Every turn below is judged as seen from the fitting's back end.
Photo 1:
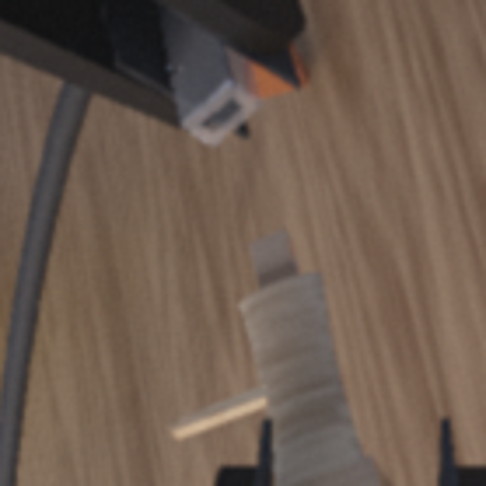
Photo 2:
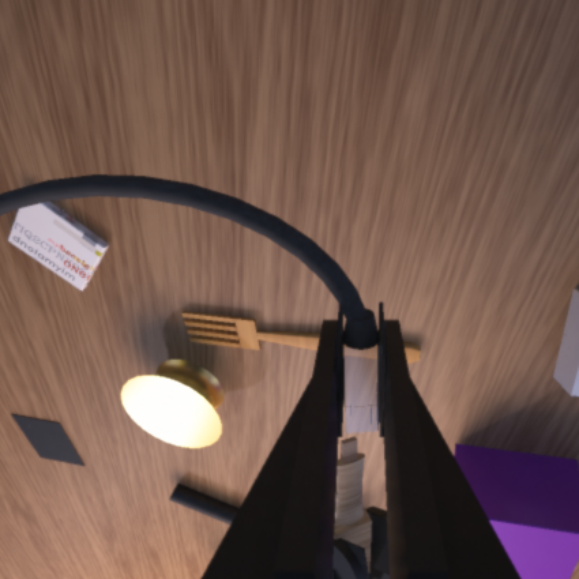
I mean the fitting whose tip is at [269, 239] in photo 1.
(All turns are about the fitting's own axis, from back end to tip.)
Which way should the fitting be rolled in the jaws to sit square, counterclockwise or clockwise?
clockwise
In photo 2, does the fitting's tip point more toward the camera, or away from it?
toward
